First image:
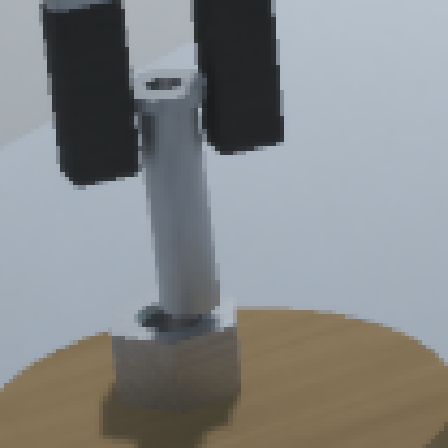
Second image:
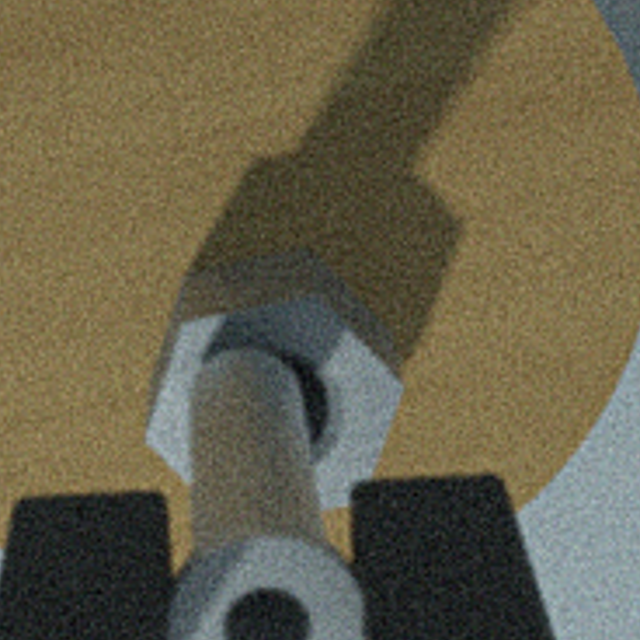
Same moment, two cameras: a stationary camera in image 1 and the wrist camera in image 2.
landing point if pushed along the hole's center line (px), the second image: [243, 390]
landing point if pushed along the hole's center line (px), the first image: [192, 317]
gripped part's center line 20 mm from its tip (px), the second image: [257, 528]
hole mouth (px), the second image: [273, 414]
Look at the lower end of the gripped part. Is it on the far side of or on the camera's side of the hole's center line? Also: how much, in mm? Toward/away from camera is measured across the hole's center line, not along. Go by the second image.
2 mm to the camera's side
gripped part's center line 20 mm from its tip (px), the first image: [174, 168]
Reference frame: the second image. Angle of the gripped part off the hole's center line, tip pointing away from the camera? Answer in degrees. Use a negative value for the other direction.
1
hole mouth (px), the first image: [172, 315]
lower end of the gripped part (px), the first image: [190, 303]
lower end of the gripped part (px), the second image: [244, 401]
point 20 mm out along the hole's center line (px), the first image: [158, 179]
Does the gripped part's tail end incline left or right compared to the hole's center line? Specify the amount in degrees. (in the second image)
1° right
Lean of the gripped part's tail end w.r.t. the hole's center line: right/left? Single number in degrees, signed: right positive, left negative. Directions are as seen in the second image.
1
